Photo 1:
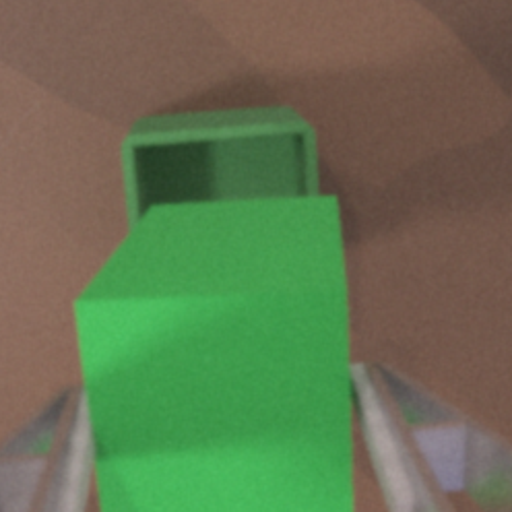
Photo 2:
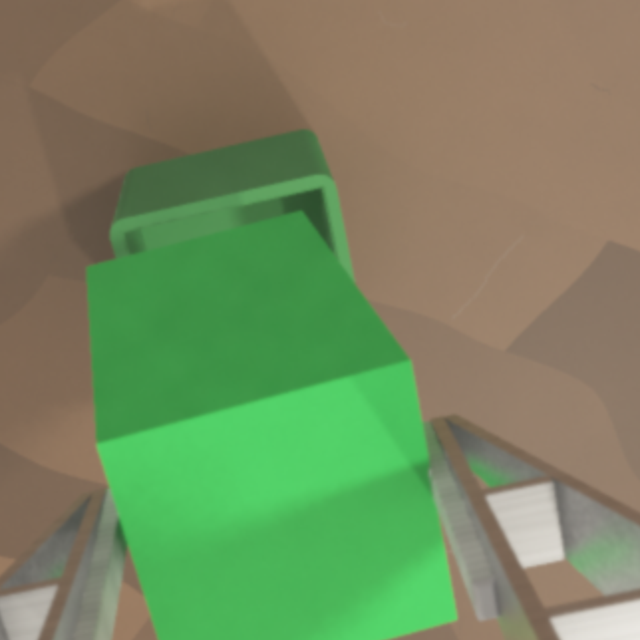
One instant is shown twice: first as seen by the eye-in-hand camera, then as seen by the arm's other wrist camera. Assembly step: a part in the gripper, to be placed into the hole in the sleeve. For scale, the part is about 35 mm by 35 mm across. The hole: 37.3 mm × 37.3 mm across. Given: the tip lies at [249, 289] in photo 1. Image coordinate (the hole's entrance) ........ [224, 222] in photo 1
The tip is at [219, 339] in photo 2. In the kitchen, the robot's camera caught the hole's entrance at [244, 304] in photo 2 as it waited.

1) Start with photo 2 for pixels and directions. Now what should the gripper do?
Swing the part's rear end 7° left, pivoting on its tip. Move the part 4.6 mm right and 5.9 mm away from the camera. Then push it straight in.
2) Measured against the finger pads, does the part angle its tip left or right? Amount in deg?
Left, 7°
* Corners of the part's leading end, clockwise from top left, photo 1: [152, 205], [336, 195], [343, 370], [168, 377]
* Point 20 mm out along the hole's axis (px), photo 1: [227, 243]
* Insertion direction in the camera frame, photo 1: [-0.02, -0.31, 0.95]
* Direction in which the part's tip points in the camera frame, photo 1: [0.10, -0.31, 0.94]
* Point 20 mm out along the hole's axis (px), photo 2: [247, 343]
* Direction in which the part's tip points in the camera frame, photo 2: [-0.15, -0.40, 0.90]
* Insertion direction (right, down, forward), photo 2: [-0.04, -0.43, 0.90]
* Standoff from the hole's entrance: 32.0 mm
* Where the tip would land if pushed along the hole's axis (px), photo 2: [218, 275]
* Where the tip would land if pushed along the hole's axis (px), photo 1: [242, 250]
